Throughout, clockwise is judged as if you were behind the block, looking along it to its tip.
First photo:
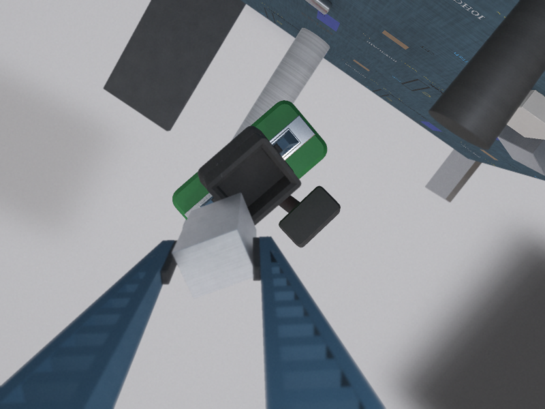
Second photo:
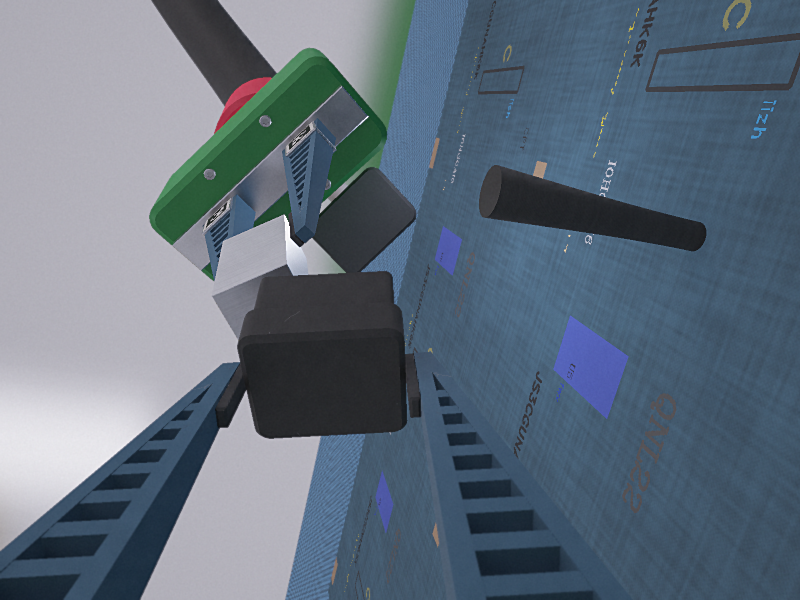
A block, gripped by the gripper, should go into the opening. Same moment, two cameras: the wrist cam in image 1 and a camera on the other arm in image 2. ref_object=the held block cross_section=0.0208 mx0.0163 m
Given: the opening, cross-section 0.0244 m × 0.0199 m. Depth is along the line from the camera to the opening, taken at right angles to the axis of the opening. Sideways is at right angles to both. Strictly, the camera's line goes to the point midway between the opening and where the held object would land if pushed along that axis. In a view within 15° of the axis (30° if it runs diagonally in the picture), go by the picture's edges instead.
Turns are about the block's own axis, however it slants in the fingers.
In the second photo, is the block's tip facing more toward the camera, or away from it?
toward
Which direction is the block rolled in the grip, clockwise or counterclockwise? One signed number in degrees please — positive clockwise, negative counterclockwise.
-19
